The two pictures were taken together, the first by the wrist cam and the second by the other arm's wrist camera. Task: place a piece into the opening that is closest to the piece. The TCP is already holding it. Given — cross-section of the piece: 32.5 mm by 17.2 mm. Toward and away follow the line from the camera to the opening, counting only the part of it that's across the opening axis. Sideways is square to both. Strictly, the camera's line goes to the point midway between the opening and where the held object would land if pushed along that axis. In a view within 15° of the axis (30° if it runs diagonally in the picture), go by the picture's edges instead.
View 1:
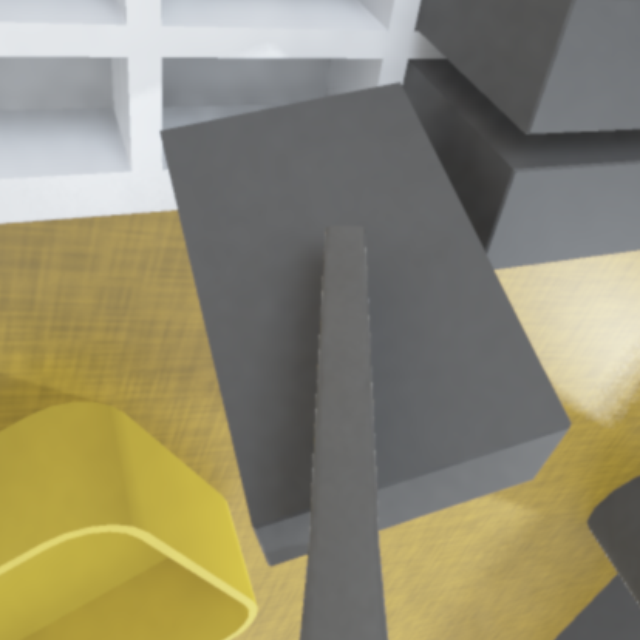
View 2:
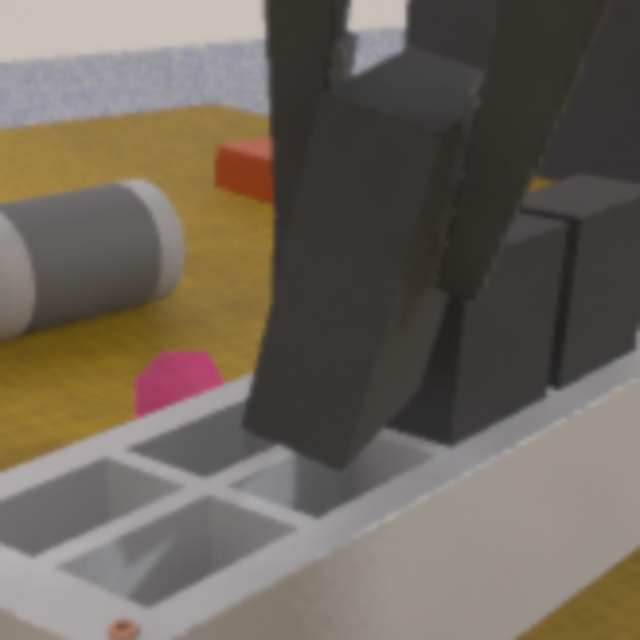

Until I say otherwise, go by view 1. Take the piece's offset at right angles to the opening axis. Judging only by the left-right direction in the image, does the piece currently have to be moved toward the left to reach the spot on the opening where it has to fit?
No
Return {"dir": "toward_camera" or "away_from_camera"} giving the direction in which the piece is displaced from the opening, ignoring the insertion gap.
{"dir": "toward_camera"}
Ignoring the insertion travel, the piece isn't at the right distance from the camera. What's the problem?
It's too close to the camera.
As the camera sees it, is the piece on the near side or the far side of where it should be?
the near side
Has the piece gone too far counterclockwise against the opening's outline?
Yes
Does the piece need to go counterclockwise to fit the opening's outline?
No
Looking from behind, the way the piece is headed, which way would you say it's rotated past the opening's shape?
Counterclockwise.
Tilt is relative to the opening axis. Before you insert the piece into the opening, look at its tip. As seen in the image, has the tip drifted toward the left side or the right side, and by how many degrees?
The right side, 8 degrees
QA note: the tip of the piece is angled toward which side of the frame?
Right
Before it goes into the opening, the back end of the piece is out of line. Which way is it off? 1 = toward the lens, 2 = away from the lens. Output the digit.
2
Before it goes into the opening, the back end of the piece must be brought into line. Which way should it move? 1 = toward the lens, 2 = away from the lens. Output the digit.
1
